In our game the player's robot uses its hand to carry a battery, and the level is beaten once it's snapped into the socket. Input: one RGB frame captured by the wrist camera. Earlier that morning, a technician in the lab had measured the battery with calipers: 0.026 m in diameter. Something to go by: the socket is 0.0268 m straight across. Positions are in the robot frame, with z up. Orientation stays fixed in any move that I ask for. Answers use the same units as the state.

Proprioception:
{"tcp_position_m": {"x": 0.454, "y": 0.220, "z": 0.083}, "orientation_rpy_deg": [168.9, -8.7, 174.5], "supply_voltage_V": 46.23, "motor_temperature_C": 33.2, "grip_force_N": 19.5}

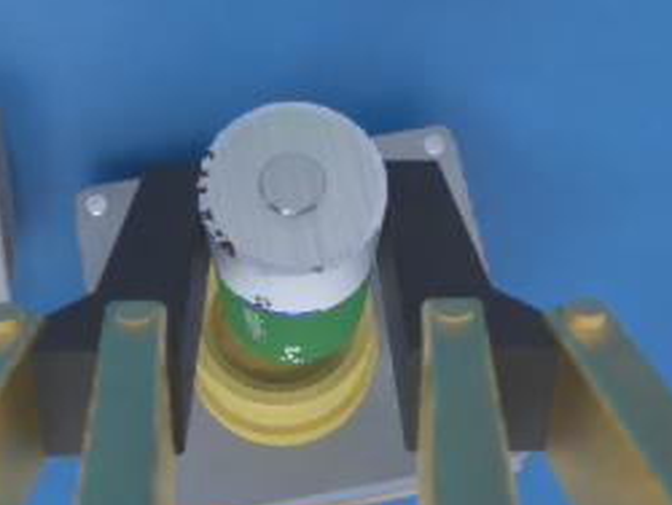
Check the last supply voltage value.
46.23 V
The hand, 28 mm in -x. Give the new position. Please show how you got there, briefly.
Now at {"x": 0.454, "y": 0.220, "z": 0.083}
Move by {"x": -0.028, "y": 0.000, "z": 0.000}
x: 0.454 - 0.028 = 0.426
y: 0.220 + 0.000 = 0.220
z: 0.083 + 0.000 = 0.083
Final answer: {"x": 0.426, "y": 0.220, "z": 0.083}
